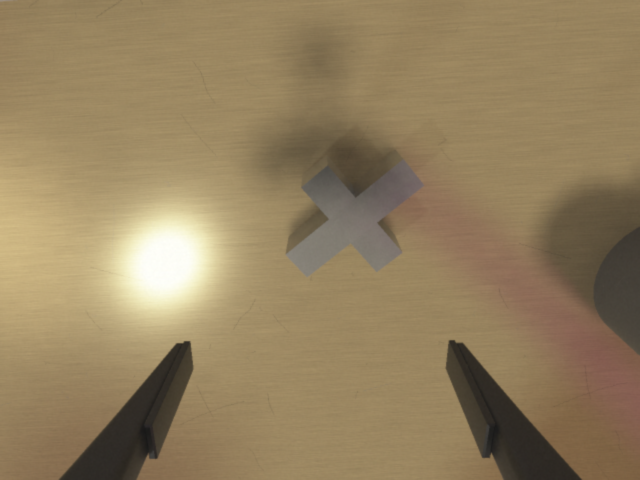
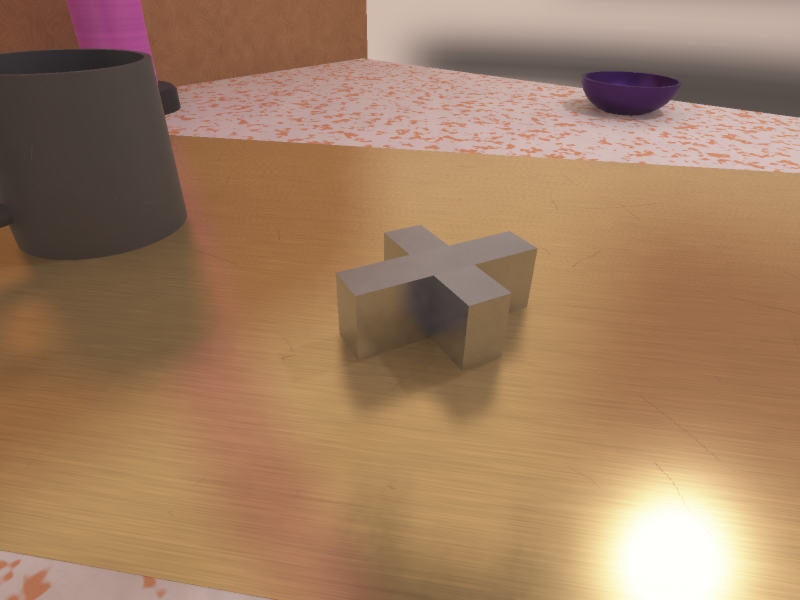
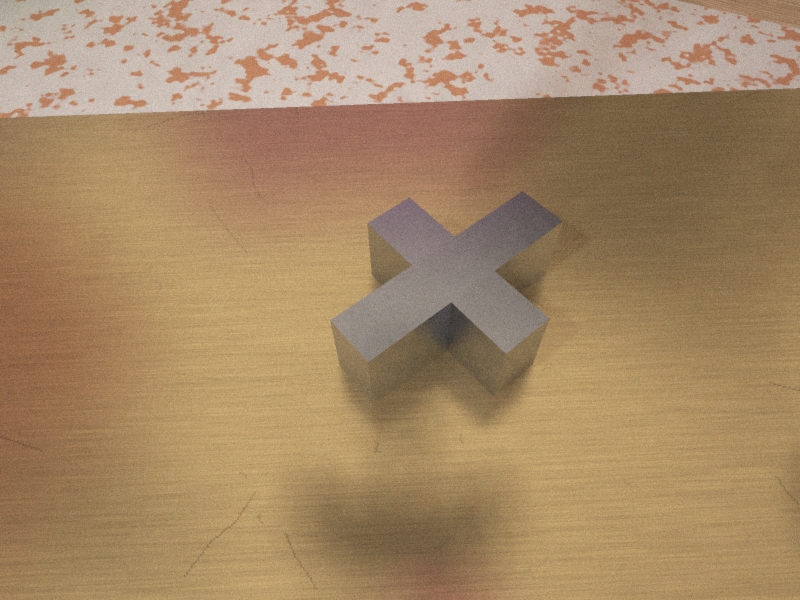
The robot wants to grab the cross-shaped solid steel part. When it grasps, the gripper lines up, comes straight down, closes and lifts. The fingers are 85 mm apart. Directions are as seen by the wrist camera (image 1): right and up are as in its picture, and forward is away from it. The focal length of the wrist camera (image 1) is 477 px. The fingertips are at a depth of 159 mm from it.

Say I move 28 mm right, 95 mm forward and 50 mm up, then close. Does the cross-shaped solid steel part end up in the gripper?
Yes.

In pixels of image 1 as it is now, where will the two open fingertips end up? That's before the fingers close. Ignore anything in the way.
(291, 217) and (451, 217)

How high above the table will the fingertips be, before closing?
15 mm

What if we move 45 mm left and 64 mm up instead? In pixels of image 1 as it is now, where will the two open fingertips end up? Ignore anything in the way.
(57, 163) and (311, 163)

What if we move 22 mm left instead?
(128, 354) and (382, 354)

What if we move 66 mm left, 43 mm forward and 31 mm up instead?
(63, 256) and (263, 255)

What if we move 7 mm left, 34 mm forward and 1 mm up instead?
(197, 331) and (407, 330)
